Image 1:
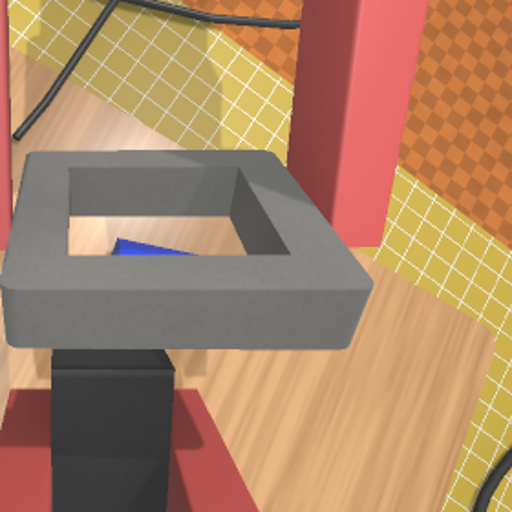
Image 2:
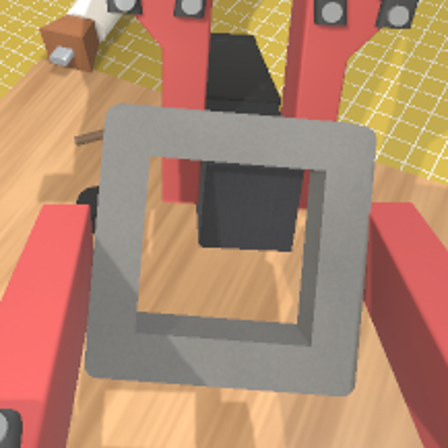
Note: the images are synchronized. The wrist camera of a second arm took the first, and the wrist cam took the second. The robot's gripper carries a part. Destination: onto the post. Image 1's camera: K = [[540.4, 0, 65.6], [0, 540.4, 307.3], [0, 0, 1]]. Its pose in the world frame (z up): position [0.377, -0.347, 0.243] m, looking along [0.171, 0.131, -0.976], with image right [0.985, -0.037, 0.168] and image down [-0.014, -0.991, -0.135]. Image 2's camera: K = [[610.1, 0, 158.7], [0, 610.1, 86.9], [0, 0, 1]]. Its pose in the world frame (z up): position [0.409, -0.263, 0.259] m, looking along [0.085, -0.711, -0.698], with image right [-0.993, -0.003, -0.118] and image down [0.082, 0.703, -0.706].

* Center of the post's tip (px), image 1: (107,347)
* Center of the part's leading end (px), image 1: (158,258)
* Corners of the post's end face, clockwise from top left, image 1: (52,330), (154,330), (175,369), (51,369)
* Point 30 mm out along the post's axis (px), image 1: (111,188)
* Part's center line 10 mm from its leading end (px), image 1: (163,206)
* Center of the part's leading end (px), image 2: (223,237)
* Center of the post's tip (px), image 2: (250,209)
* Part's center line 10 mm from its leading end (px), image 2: (230,251)
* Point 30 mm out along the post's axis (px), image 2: (270,301)
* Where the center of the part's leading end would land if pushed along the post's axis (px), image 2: (217,188)
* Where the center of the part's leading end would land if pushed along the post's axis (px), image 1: (153,357)

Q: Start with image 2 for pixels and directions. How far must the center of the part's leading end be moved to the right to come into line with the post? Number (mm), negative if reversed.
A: 6.4

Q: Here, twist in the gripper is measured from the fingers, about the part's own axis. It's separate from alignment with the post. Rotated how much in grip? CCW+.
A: -5°

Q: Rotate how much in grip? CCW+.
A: +5°

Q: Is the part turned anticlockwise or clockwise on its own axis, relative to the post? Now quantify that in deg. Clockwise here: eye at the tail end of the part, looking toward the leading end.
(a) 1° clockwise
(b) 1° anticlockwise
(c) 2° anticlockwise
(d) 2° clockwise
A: d

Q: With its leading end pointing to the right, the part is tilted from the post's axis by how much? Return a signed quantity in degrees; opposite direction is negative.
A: -6

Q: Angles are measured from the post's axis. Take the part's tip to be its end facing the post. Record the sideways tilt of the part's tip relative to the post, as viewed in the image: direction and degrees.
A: Left, 6°

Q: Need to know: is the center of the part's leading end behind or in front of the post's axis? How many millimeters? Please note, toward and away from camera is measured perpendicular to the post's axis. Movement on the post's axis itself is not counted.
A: 6.9 mm in front

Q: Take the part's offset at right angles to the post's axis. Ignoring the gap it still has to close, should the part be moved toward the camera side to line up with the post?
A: No

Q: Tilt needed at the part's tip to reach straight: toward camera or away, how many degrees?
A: Toward, 20°

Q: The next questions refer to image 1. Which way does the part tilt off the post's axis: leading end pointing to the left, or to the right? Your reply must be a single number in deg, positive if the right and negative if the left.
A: -2

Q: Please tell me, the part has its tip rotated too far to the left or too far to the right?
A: Too far to the left.
